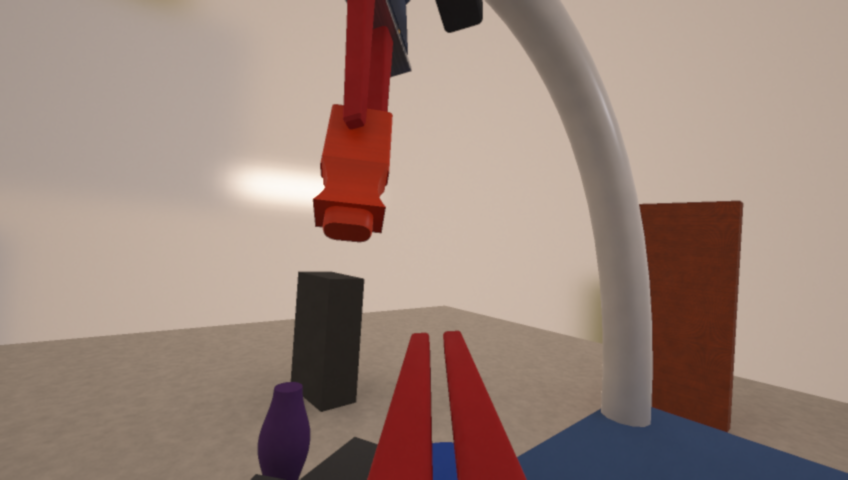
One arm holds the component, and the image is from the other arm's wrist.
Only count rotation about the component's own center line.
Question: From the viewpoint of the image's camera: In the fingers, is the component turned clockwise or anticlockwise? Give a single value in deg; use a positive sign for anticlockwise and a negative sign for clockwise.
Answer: -27
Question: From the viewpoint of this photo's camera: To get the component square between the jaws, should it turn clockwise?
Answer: No
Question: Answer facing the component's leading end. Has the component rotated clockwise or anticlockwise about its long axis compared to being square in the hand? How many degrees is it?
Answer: 27° clockwise
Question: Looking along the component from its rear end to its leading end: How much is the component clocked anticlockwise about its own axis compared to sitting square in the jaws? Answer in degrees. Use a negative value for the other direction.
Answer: 27
